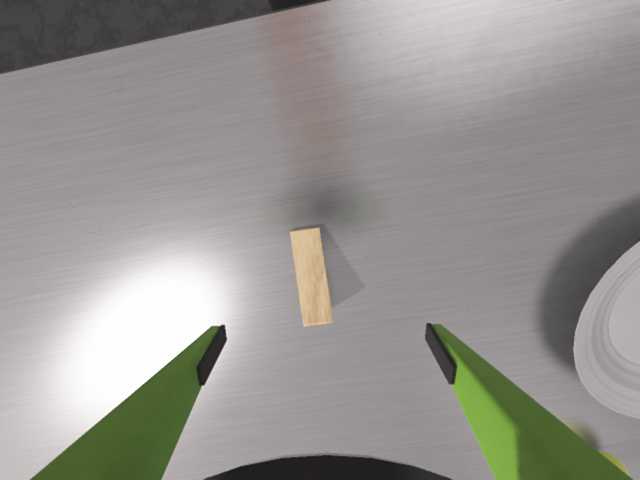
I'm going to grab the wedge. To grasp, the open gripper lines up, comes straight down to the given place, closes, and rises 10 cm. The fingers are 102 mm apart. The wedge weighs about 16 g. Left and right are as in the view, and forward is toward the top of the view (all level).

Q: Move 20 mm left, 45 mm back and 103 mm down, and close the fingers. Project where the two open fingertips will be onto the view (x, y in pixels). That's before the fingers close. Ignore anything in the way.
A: (245, 305) and (358, 304)

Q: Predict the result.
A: It's held firmly, and lifts cleanly.
